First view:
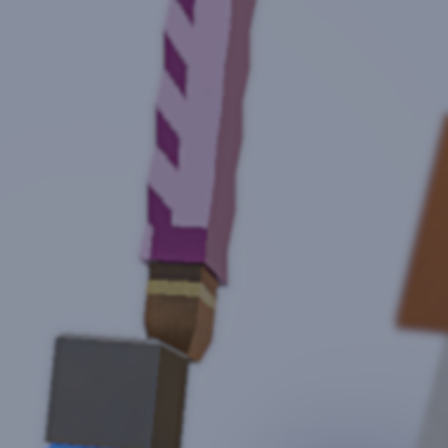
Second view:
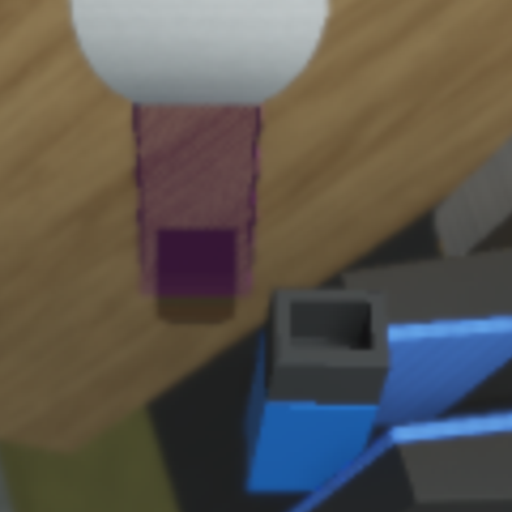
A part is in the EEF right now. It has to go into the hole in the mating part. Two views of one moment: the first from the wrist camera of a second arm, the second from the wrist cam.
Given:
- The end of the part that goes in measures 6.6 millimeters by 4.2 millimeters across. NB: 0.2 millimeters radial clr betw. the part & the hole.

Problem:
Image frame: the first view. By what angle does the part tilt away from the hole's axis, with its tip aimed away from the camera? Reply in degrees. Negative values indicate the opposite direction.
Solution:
-3
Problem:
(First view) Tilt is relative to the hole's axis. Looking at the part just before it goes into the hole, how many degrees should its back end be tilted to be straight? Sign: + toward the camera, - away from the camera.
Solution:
+3°
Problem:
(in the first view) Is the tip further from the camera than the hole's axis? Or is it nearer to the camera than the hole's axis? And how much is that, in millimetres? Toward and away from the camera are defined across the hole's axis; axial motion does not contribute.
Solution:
Further, 11.0 mm
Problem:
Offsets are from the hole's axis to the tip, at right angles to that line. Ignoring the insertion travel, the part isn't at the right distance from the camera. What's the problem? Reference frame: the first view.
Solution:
It's too far from the camera.
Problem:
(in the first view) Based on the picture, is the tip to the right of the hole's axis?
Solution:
Yes
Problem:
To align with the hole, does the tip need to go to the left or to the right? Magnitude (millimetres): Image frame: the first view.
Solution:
Left, 3.8 mm
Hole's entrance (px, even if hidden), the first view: x=124, y=343
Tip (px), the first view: x=175, y=358
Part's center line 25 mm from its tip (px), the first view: x=208, y=47
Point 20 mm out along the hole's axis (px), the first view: x=152, y=67
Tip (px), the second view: x=195, y=308
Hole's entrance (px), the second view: x=331, y=324
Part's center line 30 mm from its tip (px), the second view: x=197, y=106
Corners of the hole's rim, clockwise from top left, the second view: x=289, y=300, x=370, y=301, x=373, y=349, x=291, y=347
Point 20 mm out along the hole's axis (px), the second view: x=363, y=199
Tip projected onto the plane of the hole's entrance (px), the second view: x=195, y=310
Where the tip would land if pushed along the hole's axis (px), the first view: x=175, y=362
